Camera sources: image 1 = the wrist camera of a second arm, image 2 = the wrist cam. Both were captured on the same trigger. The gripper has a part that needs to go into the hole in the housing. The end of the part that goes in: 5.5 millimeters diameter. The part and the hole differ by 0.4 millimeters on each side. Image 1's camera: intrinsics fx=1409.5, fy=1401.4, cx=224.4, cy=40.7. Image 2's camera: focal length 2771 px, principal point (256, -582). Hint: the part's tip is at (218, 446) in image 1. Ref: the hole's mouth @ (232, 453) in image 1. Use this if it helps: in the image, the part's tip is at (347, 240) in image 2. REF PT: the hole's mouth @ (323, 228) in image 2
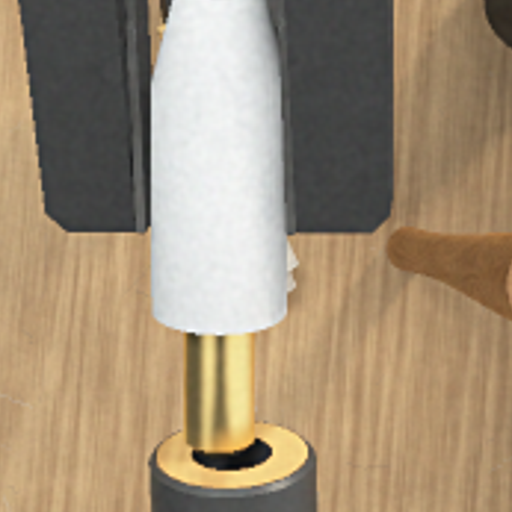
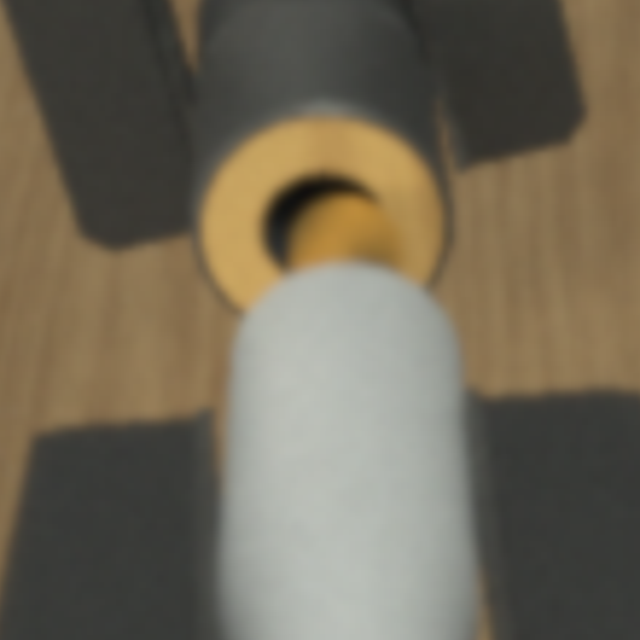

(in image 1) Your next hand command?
Swing the part's rear end 2° left, pivoting on its tip. Shift the part 1.0 mm right and 0.8 mm to the near side. Then slide it straight in.
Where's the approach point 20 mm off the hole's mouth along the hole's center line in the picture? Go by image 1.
(221, 199)
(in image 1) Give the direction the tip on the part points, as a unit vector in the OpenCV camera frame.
[0.00, 0.99, 0.16]
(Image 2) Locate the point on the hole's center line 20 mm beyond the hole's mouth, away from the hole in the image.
(340, 476)
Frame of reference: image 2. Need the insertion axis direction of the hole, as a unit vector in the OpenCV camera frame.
[-0.01, -0.23, 0.97]
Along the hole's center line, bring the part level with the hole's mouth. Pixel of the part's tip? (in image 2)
(346, 238)
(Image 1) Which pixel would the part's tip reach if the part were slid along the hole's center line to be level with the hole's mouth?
(219, 449)
